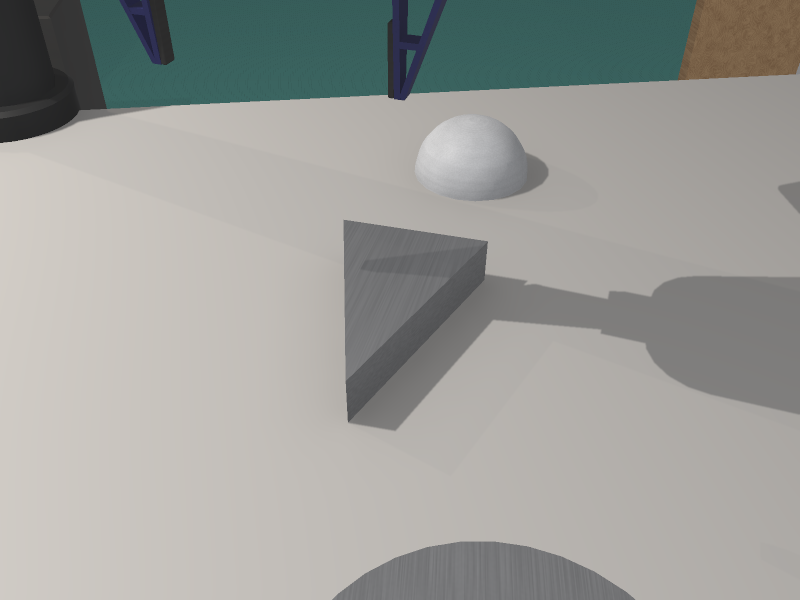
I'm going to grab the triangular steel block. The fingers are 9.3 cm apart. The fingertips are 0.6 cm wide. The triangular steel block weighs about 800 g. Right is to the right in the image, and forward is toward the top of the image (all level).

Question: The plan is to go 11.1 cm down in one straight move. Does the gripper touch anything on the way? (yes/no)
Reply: yes
